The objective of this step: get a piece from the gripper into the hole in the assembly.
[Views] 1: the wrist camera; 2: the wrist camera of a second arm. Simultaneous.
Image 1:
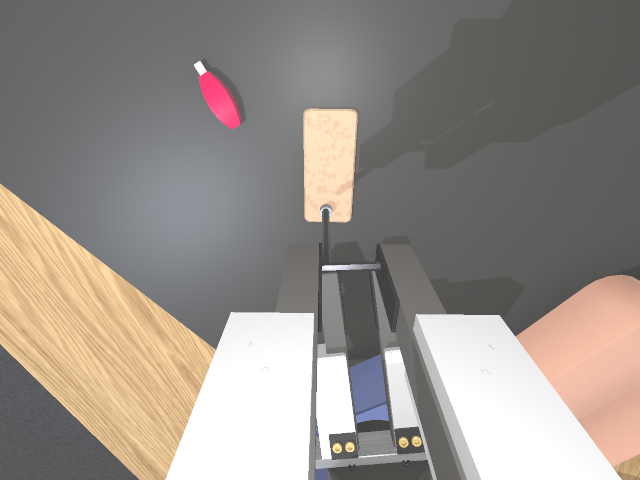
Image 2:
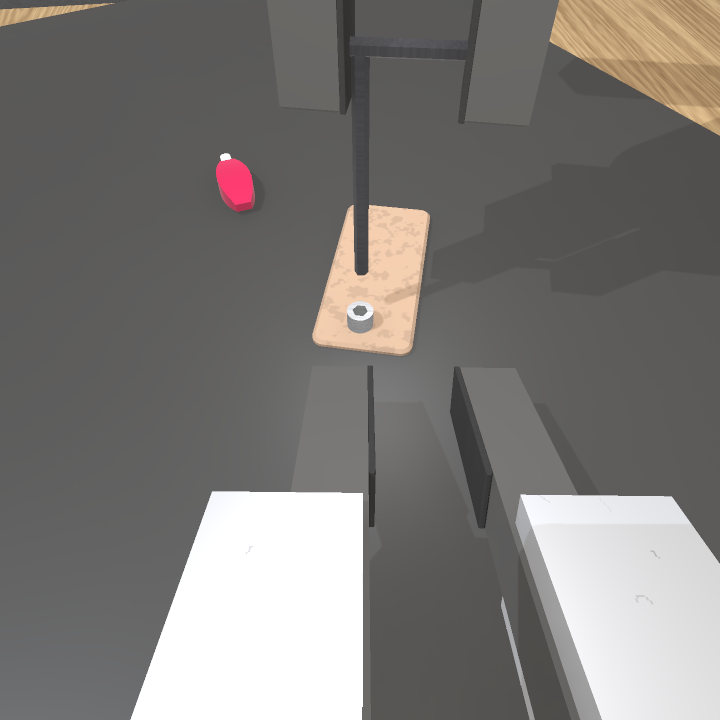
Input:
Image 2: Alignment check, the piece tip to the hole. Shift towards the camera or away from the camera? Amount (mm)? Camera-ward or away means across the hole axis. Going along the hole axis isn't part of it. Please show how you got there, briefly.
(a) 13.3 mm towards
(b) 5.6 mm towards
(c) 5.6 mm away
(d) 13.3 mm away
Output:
Image 2: tip at [361, 271], hole at [360, 310]
Image 1: tip at [325, 210], hole at [326, 213]
Let g be the gap along the axis, d the offset away from image 2's camera, and s the offset to the right in image 2
s ≈ 0.5 mm
In image 2 it looks 11.3 mm out along the axis: 0.69 g + 0.73 d = 11.3
In image 1 it looks -1.3 mm out along the axis: 0.38 g - 0.92 d - 0.11 s = -1.3
Solving: g = 10.4 mm, d = 5.6 mm
Final answer: b

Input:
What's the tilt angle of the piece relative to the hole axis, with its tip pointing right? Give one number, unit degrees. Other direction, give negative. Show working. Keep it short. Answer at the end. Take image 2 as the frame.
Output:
Tip at [361, 271]
50 mm back along its center line: [360, 105]
If it were straight, that would be at [360, 105]
The difference has a component of 0.2 px left
At about 4.48 px/mm, that's 0.2 / 4.48 = 0.0 mm
Its back end leans asin(0.0 / 50) = 0° that way
Final answer: 0
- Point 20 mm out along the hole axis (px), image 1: [326, 226]
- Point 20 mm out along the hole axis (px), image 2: [359, 260]
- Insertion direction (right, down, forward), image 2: [0.01, 0.62, 0.78]
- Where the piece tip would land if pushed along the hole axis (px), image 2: [361, 297]
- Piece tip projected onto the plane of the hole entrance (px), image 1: [325, 204]
